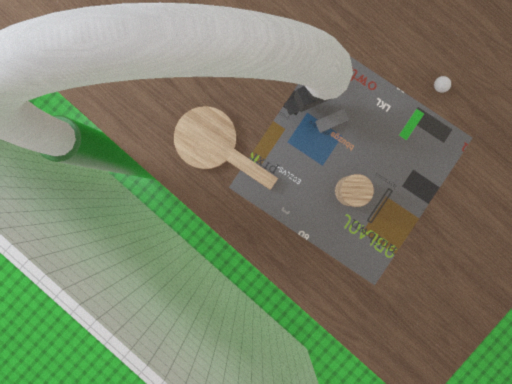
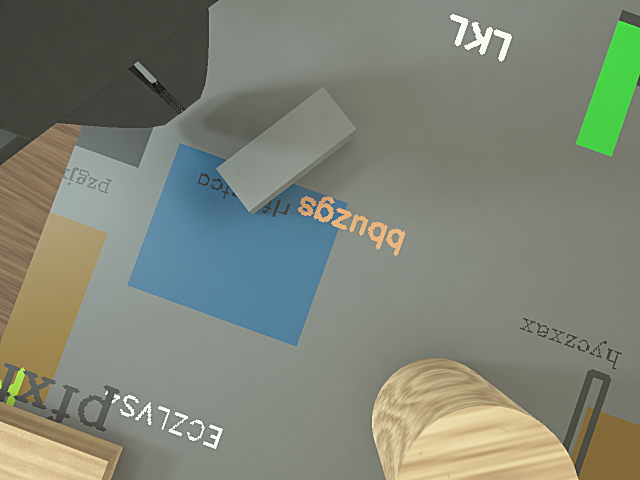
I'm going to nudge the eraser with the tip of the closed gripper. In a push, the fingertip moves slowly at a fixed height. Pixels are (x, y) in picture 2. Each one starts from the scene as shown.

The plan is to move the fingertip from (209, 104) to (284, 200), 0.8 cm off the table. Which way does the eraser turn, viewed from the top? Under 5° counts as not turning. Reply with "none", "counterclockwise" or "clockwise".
counterclockwise

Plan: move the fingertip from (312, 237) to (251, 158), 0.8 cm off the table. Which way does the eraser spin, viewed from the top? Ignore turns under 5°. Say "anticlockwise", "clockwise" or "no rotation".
clockwise

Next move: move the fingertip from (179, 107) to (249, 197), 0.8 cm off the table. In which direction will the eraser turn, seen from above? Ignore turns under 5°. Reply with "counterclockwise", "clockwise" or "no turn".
counterclockwise

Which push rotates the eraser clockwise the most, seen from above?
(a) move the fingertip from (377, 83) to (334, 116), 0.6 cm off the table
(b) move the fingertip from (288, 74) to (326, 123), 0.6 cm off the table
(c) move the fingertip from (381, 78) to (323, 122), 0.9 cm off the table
(b)

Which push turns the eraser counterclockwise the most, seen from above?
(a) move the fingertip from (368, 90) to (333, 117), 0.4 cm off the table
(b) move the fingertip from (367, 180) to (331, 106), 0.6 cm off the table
(b)

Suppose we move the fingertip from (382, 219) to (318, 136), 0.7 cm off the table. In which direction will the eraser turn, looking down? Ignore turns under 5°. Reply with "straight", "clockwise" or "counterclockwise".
counterclockwise

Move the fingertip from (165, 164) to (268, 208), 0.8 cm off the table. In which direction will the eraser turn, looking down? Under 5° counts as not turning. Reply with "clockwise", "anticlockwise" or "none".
anticlockwise
